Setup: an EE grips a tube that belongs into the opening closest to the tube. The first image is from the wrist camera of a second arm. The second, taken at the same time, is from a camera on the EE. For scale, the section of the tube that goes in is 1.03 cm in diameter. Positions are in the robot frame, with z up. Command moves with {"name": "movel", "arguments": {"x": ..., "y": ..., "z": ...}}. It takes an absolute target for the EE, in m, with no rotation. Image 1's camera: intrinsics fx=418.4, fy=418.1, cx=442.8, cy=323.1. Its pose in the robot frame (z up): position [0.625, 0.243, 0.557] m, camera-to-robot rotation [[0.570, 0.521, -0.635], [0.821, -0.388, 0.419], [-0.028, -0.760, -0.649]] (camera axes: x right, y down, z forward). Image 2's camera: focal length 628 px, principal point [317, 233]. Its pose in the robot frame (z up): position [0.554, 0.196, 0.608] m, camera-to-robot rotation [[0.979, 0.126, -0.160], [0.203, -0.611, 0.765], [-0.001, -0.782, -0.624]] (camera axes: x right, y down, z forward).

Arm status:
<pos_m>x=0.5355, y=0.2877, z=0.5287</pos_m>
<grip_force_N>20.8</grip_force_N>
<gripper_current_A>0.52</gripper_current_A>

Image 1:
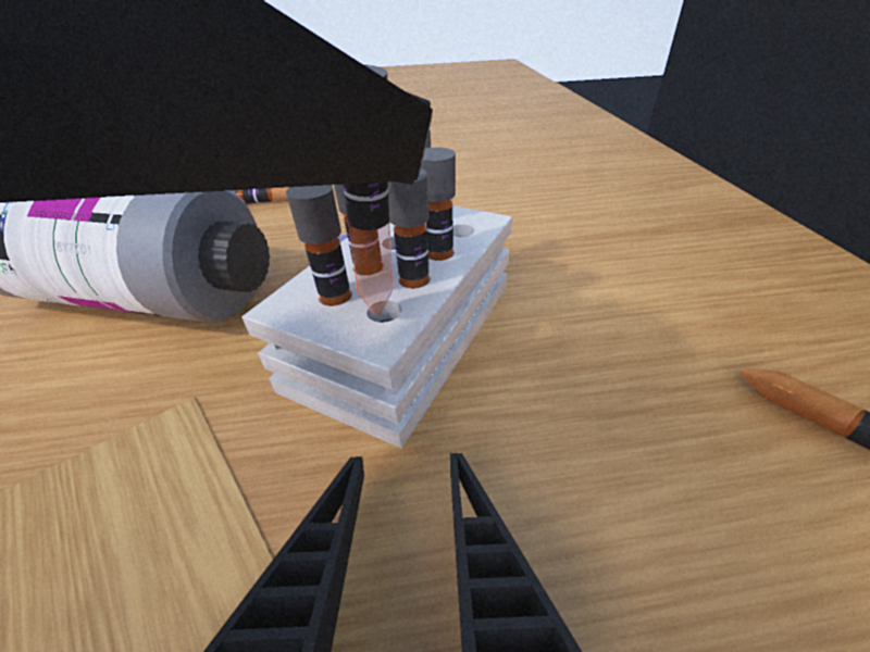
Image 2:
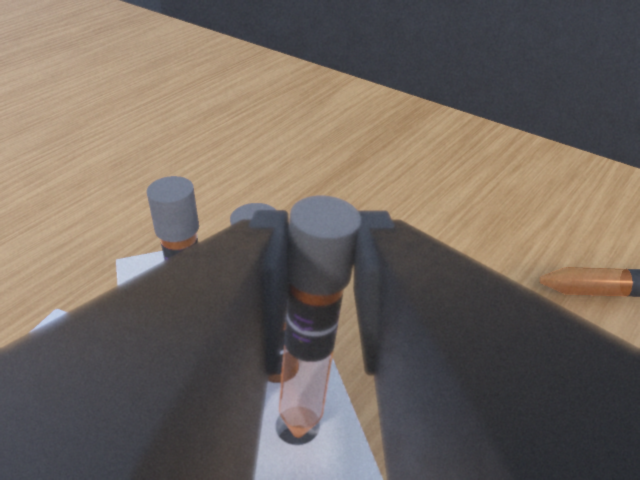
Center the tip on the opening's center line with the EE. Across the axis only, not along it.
{"name": "movel", "arguments": {"x": 0.5347, "y": 0.2905, "z": 0.5287}}
